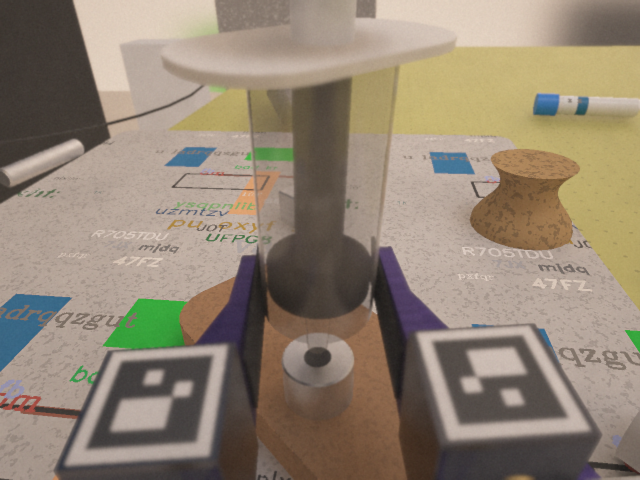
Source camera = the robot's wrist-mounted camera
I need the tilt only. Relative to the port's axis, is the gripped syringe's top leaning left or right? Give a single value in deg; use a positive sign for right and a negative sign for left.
2

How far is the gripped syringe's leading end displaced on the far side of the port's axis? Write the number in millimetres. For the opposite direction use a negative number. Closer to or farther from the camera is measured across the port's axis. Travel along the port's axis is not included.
1.9

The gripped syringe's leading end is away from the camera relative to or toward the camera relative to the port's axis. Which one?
away

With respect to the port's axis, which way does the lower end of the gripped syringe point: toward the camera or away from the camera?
away

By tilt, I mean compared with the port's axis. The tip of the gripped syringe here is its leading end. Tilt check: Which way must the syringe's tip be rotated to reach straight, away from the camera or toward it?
The tip must be rotated 4° toward the camera.
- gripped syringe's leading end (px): (317, 345)
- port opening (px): (317, 356)
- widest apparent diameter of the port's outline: 28 px
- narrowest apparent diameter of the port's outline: 21 px
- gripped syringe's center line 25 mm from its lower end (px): (318, 255)
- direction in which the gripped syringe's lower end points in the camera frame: [-0.01, 0.82, 0.57]
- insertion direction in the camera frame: [0.02, 0.86, 0.51]
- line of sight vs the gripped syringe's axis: 42°
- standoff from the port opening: 1.4 mm
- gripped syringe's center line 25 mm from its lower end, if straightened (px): (314, 250)
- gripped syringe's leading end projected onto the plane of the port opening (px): (317, 350)
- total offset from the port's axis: 1.9 mm
